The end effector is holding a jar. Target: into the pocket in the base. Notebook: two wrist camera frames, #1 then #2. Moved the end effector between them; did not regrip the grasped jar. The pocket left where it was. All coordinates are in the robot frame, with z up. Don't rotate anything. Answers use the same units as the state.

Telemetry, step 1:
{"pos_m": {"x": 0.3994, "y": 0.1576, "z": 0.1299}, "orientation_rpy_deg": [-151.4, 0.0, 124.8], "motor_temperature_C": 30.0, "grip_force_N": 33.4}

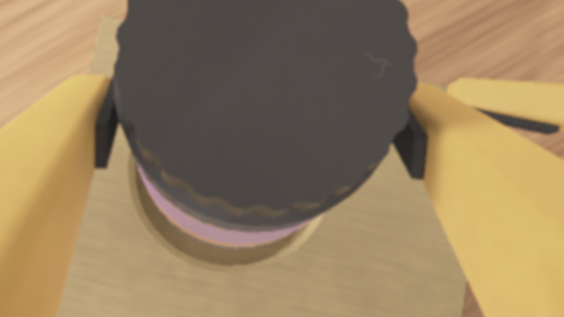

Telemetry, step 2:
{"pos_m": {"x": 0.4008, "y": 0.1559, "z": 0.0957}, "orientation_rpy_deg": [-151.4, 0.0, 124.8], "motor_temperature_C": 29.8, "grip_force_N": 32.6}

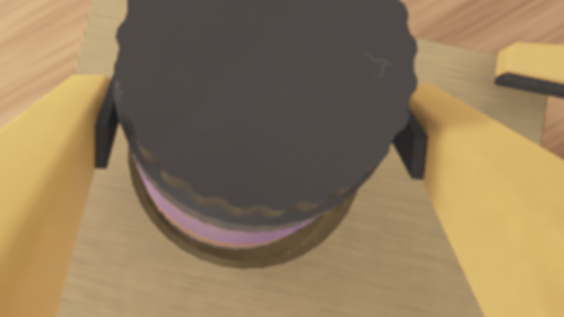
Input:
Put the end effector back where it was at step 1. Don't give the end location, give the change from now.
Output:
{"x": -0.0014, "y": 0.0017, "z": 0.0342}

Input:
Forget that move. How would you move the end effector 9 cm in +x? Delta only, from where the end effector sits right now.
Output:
{"x": 0.0900, "y": 0.0000, "z": 0.0000}

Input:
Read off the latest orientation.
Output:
[-151.4, 0.0, 124.8]
